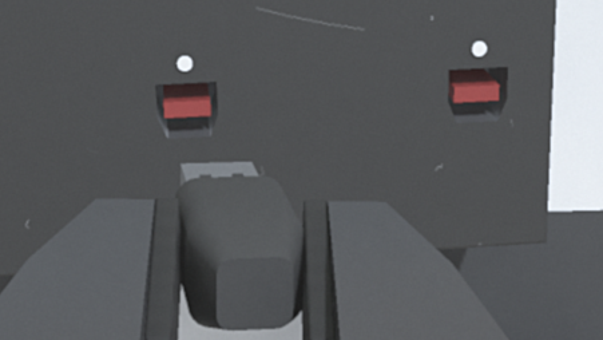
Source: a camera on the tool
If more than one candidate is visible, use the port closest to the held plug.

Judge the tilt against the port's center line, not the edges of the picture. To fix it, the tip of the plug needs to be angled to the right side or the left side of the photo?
It needs to be angled to the right side.
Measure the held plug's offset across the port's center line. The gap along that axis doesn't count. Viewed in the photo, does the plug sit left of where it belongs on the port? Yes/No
No
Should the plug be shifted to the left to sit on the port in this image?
Yes
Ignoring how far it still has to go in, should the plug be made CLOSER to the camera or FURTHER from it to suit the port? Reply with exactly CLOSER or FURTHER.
FURTHER
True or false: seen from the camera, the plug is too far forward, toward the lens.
True
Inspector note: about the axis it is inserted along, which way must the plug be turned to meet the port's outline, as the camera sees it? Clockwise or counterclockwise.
counterclockwise
